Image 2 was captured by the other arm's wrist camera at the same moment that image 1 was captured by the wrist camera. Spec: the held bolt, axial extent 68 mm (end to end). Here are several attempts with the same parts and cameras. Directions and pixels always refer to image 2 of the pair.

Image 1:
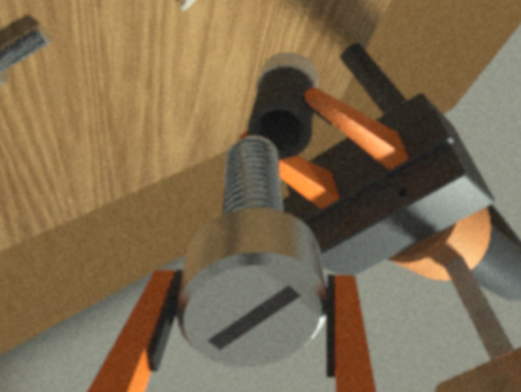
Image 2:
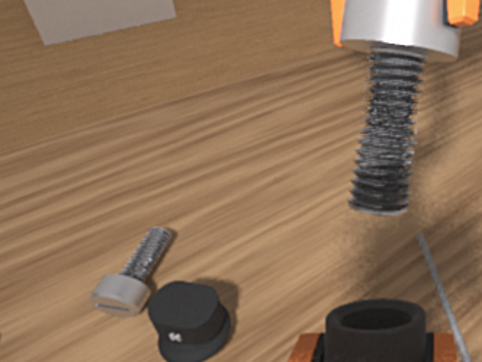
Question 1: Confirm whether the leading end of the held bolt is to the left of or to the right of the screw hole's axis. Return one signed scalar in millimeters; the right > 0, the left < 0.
-0.1
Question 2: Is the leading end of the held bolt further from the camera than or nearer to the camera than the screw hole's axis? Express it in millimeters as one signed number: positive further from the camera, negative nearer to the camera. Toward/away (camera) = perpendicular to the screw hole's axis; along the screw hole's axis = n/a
10.3
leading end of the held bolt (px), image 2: (377, 209)
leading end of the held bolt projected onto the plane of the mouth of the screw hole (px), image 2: (376, 302)

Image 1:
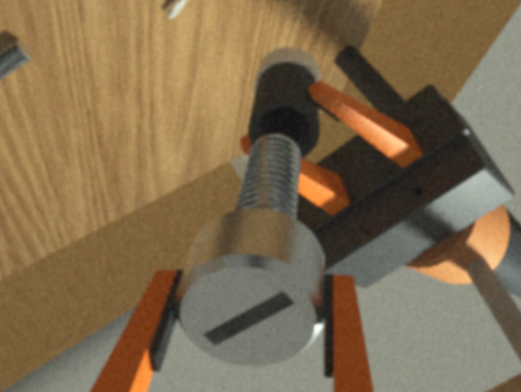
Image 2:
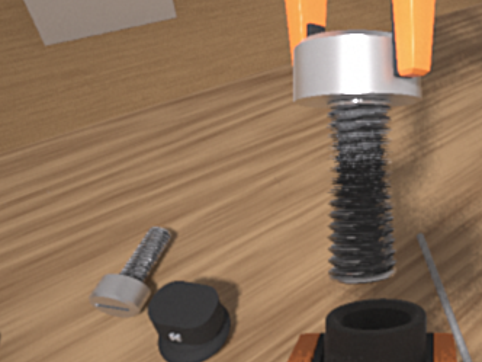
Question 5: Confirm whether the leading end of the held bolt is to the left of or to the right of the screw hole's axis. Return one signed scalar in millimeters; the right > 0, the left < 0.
-4.1
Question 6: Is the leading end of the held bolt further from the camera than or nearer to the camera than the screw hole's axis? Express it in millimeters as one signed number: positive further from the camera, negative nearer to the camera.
-0.1
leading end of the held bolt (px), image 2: (363, 275)
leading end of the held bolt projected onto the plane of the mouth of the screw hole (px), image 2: (362, 314)

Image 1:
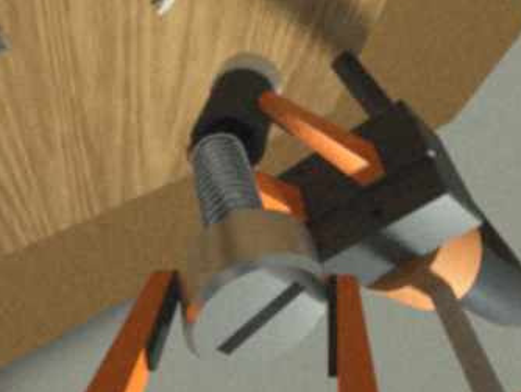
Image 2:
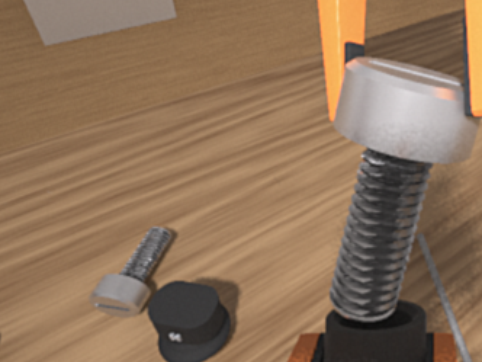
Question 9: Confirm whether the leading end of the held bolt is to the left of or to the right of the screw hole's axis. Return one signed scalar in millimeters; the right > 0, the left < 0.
-4.1
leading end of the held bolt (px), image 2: (362, 301)
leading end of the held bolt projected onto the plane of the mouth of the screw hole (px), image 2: (362, 313)

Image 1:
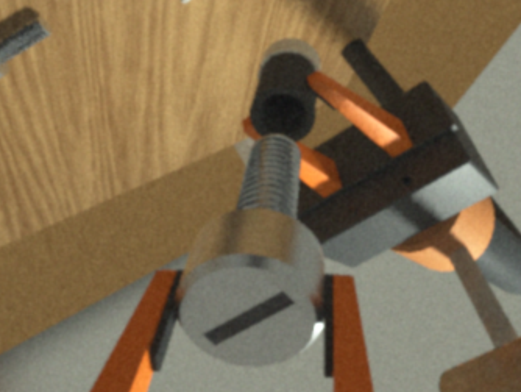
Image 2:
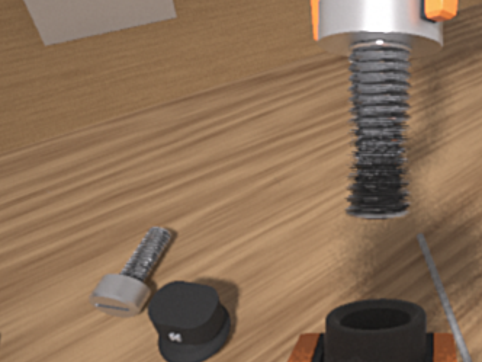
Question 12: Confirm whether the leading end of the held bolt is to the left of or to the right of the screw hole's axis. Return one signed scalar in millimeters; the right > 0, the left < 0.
0.0
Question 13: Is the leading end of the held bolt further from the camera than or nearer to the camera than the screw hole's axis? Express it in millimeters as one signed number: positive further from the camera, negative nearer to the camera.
0.0
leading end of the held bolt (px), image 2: (378, 215)
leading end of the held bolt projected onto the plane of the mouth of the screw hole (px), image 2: (376, 313)

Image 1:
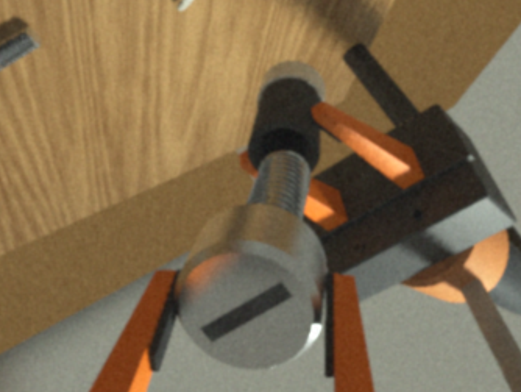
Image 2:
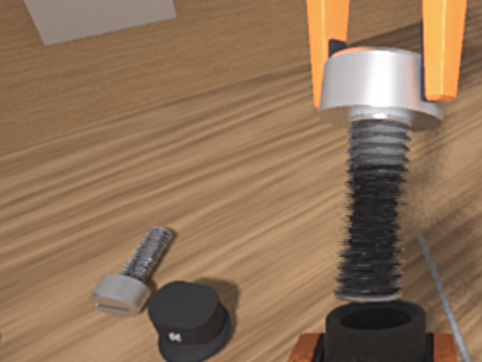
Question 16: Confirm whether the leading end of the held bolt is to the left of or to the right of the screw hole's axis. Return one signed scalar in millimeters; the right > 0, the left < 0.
-2.5
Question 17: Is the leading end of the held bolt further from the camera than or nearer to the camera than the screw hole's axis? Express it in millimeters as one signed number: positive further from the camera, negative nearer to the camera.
-4.3
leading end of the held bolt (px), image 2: (367, 297)
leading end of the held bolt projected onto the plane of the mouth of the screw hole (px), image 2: (367, 319)

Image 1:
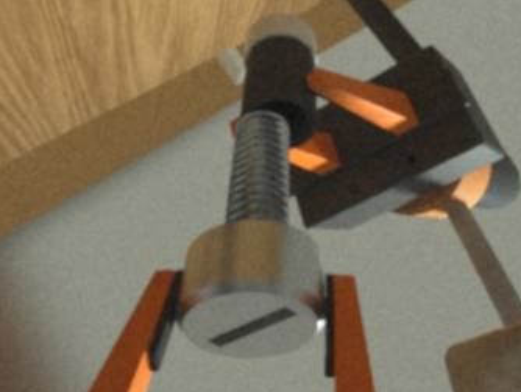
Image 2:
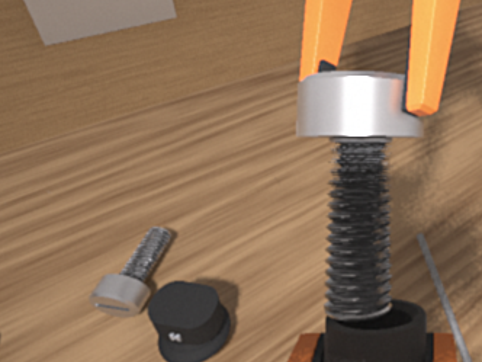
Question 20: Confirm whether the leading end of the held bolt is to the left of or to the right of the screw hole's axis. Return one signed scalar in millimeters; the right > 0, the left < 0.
-5.3
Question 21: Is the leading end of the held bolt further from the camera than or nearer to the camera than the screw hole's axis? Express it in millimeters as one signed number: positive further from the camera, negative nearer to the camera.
3.2
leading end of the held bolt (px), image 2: (358, 310)
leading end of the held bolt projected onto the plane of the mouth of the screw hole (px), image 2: (358, 310)
